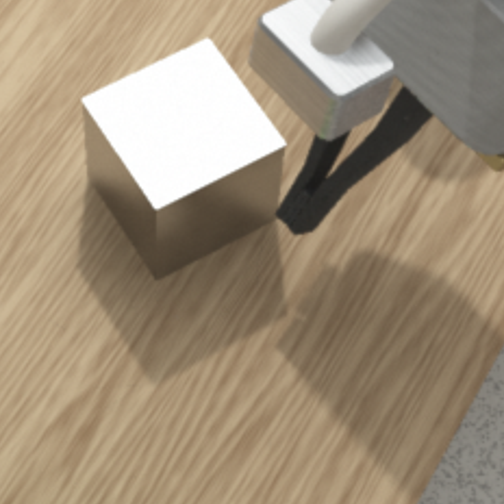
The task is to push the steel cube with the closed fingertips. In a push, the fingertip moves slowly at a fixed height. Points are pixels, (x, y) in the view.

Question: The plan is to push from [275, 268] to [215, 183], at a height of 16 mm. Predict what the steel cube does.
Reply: It slides, and turns counterclockwise by about 30° (seen from above).
